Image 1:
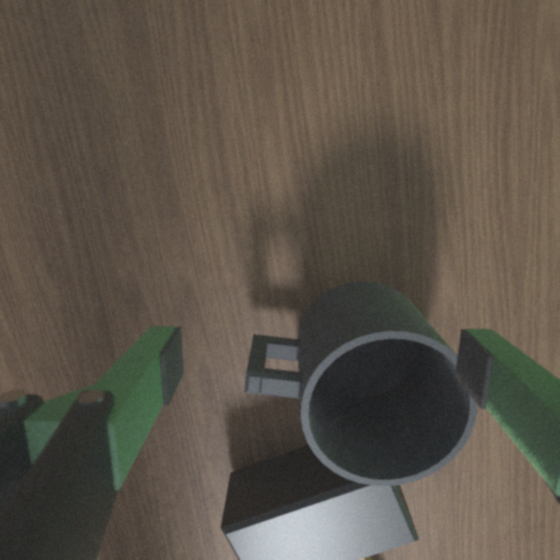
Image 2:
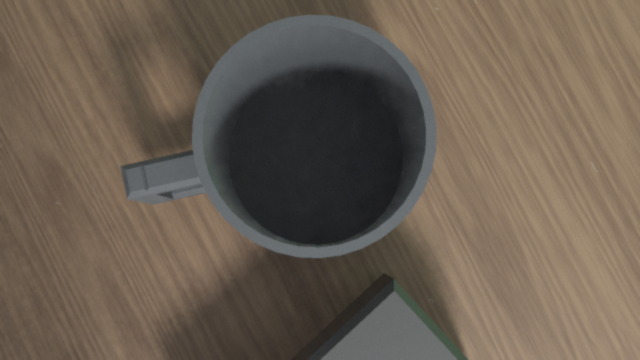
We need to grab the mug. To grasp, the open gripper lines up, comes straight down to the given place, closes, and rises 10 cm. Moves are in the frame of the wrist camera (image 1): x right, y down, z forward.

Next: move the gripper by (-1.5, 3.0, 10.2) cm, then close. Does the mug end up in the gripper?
Yes.
